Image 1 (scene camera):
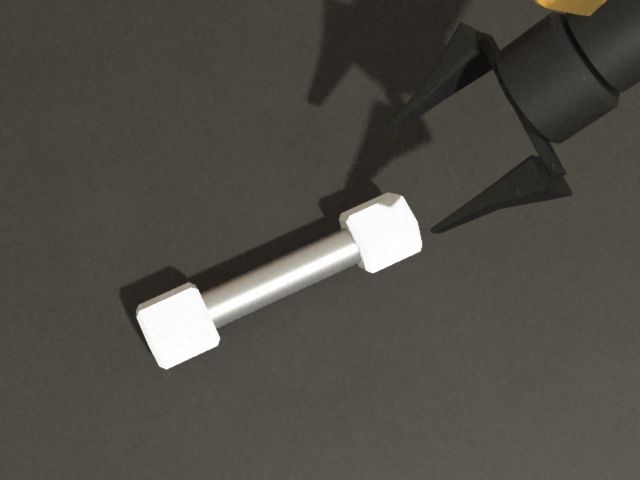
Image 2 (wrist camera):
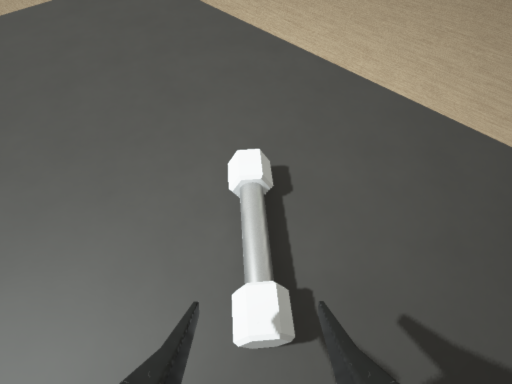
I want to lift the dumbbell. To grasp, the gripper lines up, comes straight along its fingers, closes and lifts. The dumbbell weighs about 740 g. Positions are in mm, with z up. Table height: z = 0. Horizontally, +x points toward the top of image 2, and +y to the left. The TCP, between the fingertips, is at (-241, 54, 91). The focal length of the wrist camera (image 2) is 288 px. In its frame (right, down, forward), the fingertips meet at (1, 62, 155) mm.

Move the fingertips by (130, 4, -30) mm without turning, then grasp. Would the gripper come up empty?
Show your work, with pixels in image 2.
Open fingertips: (217, 164) and (289, 163)
Their height above the table: 61 mm
Way in: clear.
Between the pads: nothing. They close 28 mm short of it.
Answer: Yes

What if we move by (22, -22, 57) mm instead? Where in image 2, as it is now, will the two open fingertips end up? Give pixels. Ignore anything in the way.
(233, 217) and (385, 216)

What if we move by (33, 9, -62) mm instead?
(206, 284) and (288, 283)

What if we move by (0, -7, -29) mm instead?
(217, 320) and (321, 320)

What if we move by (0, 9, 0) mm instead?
(183, 307) and (302, 307)

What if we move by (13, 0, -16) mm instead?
(205, 292) and (311, 292)

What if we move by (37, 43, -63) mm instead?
(163, 280) and (244, 280)

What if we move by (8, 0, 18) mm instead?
(195, 282) and (321, 281)

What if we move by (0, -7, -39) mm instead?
(220, 323) and (318, 323)
